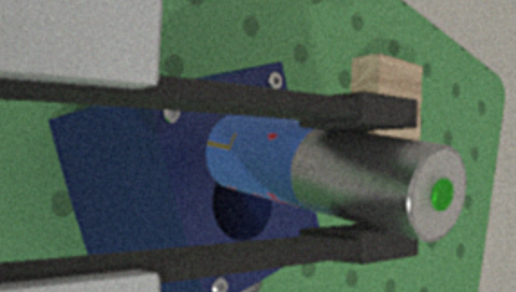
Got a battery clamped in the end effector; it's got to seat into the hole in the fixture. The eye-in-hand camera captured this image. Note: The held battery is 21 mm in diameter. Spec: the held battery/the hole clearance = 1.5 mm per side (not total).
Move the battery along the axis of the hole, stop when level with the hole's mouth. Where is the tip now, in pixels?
[209, 151]
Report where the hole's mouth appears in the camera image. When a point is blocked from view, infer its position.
[243, 201]
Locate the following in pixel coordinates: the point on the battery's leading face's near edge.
[205, 149]
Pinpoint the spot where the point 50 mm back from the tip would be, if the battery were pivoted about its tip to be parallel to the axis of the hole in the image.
[370, 143]
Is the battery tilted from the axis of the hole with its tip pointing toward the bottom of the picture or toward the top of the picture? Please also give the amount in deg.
up, 9°
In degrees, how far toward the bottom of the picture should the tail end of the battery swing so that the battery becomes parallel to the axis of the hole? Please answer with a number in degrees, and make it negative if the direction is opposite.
-9
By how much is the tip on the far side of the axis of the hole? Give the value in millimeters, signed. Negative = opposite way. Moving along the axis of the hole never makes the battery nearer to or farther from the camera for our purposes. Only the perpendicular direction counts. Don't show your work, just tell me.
-12.7
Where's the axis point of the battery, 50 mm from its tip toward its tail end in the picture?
[368, 178]
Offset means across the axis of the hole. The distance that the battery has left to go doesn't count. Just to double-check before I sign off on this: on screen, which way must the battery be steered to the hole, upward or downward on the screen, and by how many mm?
Downward, 15.0 mm
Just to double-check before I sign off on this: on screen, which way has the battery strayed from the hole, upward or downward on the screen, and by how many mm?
Upward, 15.0 mm
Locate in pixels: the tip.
[235, 150]
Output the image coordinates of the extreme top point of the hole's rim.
[243, 162]
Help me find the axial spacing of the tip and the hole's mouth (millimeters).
12.7 mm
